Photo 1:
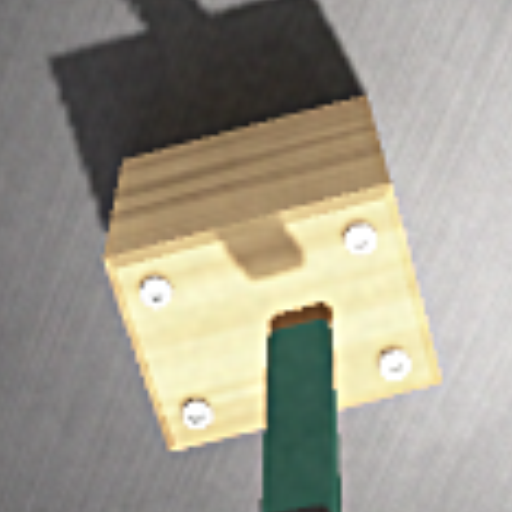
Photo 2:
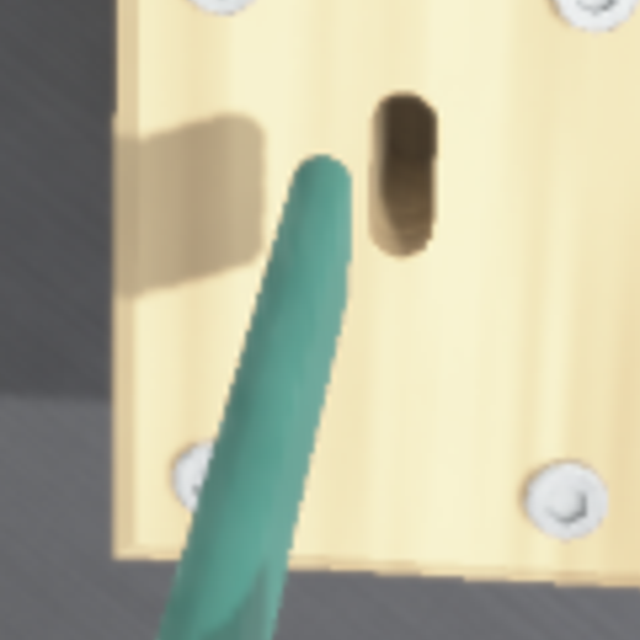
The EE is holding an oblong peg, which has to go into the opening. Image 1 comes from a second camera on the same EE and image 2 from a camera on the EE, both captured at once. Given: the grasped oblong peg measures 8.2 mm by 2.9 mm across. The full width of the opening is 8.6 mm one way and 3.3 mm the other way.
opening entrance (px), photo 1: (300, 320)
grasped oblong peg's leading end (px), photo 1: (299, 335)
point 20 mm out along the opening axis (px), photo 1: (307, 391)
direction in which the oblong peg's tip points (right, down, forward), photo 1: [-0.01, -0.41, 0.91]
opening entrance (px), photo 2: (401, 176)
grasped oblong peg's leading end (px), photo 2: (320, 237)
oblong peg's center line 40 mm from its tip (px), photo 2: (224, 609)
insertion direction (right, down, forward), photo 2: [0.10, -0.37, 0.92]
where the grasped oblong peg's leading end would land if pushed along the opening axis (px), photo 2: (339, 169)
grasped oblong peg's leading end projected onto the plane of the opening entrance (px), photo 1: (296, 298)
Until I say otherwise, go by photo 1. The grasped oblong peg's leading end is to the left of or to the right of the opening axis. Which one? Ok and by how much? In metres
left, 0.0003 m
